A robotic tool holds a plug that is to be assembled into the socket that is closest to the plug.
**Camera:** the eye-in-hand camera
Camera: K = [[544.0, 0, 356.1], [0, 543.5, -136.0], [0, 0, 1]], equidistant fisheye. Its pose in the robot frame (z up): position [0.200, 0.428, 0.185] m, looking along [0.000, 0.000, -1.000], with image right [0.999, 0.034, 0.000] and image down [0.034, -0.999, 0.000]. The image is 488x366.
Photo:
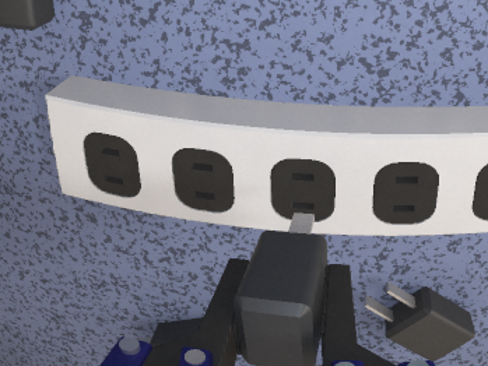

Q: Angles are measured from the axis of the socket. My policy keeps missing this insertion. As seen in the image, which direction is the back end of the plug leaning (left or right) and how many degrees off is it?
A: Left, 4 degrees
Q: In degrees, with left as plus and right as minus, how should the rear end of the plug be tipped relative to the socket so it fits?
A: -4°
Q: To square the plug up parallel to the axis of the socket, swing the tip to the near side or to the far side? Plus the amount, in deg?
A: Near side, 2°
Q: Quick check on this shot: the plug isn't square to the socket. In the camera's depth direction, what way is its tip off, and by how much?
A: Away from the camera, 2°
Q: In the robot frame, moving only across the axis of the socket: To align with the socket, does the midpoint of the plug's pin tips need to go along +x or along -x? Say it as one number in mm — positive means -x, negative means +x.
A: 2.7
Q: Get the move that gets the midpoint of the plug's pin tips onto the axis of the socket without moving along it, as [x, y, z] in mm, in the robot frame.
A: [-2.7, 0.2, 0.0]
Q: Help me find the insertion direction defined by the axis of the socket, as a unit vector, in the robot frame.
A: [0.00, 0.00, -1.00]
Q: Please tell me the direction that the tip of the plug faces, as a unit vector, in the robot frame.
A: [0.07, -0.04, -1.00]
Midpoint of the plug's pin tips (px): [305, 230]
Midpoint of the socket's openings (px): [302, 191]
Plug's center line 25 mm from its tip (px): [291, 279]
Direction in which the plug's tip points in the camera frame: [0.07, 0.04, 1.00]
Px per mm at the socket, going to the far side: 2.2
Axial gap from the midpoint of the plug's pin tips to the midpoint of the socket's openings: 22.2 mm
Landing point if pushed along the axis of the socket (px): [310, 192]
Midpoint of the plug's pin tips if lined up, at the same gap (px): [296, 229]
